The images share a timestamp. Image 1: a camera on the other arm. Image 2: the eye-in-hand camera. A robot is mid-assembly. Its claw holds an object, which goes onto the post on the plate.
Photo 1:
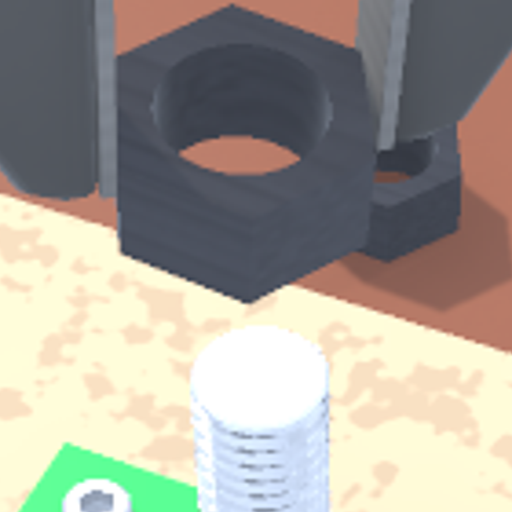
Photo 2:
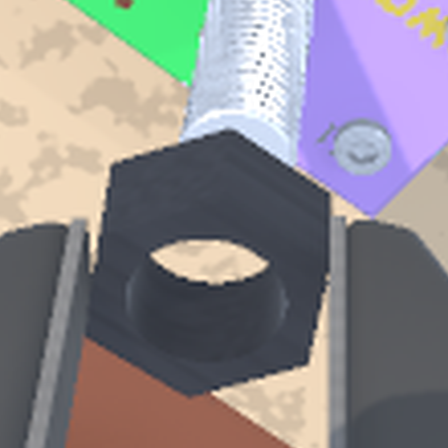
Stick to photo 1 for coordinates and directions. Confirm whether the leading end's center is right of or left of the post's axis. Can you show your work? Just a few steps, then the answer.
Leading end at (237, 199), post at (259, 374)
Gap along the axis ≈ 11.0 mm
Pushed straight on, it lands at (243, 343)
Its miss has a component of 14.8 px left
Scale that way ≈ 17.94 px/mm
Offset = 14.8 / 17.94 = 0.8 mm
So: Left

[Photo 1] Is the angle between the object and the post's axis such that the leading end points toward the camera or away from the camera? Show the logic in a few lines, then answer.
If it were straight, the object would be seen about 47° from end-on
It's seen about 42° from end-on
Its tail end leans 47 - 42 = 5° toward the camera, so its leading end points away from the camera
So: Away

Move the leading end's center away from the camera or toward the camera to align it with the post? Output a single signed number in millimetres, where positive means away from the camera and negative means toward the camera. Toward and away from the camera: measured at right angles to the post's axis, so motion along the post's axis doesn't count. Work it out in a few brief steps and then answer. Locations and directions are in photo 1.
Photo 1: leading end at (237, 199), post at (259, 374)
Photo 2: leading end at (213, 224), post at (235, 161)
Let g be the gap along the axis, d the offset away from photo 1's camera, and s the offset to the right in photo 1
s ≈ -0.8 mm
In photo 1 it looks 9.2 mm out along the axis: 0.68 g + 0.74 d = 9.2
In photo 2 it looks 3.8 mm out along the axis: 0.54 g - 0.84 d + 0.05 s = 3.8
Solving: g = 10.9 mm, d = 2.4 mm
So: -2.4

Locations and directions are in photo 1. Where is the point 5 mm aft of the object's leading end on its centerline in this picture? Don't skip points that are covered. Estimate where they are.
(240, 132)

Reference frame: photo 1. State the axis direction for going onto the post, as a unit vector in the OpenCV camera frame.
[0.03, 0.62, 0.78]

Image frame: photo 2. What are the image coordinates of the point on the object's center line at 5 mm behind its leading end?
(208, 280)

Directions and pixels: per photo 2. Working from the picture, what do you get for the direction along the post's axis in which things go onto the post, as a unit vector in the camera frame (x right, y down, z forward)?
[0.03, -0.43, 0.90]

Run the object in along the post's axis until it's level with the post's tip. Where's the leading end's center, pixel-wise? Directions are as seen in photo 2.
(230, 128)
